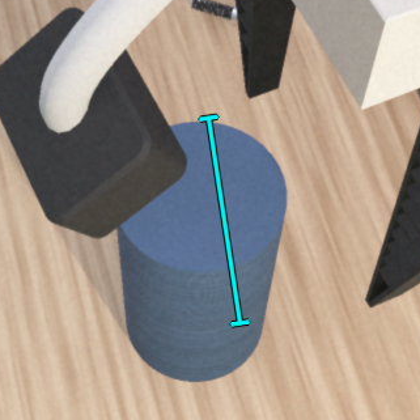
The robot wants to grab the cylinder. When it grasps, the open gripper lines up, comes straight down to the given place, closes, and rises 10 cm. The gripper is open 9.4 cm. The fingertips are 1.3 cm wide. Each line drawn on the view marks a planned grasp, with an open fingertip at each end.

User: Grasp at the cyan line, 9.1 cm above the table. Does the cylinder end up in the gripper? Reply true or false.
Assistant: true
